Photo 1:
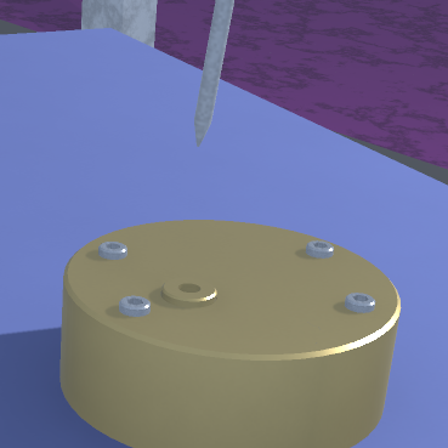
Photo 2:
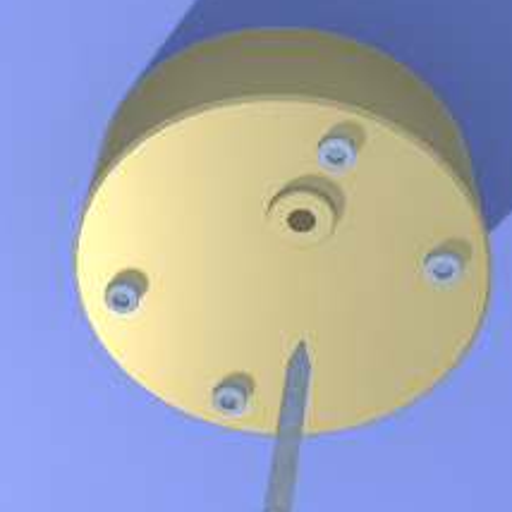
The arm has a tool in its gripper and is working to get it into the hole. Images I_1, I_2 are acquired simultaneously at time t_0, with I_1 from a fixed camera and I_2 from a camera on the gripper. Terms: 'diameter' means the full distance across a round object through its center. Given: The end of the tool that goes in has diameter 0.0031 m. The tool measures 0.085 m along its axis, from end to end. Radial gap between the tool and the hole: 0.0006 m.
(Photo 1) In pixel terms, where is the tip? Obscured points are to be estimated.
[197, 146]
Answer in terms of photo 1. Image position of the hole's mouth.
[189, 288]
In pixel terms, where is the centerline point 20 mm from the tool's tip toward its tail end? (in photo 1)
[218, 36]
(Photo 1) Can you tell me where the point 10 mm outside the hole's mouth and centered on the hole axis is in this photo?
[193, 238]
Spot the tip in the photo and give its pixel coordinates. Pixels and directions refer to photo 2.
[302, 341]
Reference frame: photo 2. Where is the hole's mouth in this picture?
[301, 220]
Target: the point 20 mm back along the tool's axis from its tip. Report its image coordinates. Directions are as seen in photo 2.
[284, 459]
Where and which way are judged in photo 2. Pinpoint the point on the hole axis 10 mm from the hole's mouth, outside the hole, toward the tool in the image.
[301, 262]
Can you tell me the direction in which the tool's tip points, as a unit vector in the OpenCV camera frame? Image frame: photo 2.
[0.18, -0.39, 0.90]
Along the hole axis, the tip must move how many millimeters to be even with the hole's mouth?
28.0 mm
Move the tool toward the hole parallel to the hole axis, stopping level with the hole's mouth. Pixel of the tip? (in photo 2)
[302, 213]
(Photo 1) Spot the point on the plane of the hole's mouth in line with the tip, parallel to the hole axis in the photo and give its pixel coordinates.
[185, 290]
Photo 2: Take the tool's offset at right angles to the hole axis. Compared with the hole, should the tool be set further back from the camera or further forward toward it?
Further back
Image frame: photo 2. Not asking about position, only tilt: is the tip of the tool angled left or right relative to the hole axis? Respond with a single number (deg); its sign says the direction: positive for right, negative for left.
6
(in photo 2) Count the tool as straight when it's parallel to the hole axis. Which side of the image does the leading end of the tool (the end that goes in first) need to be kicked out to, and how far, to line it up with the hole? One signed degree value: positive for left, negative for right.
6°
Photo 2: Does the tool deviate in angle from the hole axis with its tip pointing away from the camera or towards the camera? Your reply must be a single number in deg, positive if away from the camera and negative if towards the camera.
0
